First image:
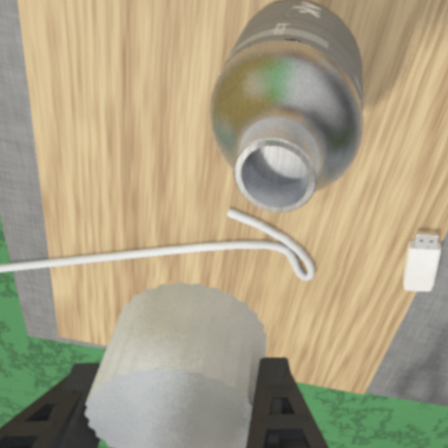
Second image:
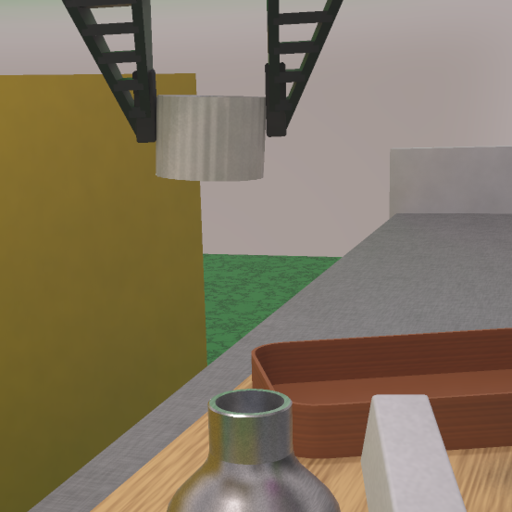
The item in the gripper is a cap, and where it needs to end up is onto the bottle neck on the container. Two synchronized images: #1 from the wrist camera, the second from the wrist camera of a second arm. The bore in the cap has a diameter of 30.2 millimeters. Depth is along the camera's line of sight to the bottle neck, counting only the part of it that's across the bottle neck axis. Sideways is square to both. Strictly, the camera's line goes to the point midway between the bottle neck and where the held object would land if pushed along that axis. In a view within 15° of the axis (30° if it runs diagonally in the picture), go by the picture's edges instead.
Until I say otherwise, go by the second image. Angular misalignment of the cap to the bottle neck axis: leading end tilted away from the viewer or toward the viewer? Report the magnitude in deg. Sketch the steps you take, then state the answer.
If it were straight, the cap would be seen about 85° from end-on
It's seen about 85° from end-on
Its rear end leans 85 - 85 = 0°
Final answer: 0°
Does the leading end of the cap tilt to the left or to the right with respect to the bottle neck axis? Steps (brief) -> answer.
Leading end at [209, 175]
20 mm back along its center line: [211, 112]
If it were straight, that would be at [207, 112]
The difference has a component of 4.1 px to the right
At about 3.15 px/mm, that's 4.1 / 3.15 = 1.3 mm
Its rear end leans asin(1.3 / 20) = 4° that way, so its leading end points to the left
Final answer: Left
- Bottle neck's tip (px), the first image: [275, 178]
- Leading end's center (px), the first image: [194, 337]
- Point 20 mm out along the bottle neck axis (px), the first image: [268, 209]
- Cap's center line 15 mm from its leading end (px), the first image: [183, 385]
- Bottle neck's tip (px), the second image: [249, 401]
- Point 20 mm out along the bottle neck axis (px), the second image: [248, 345]
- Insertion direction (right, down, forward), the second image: [0.05, 0.97, 0.25]
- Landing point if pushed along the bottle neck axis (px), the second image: [217, 401]
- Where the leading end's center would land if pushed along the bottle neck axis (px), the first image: [244, 179]
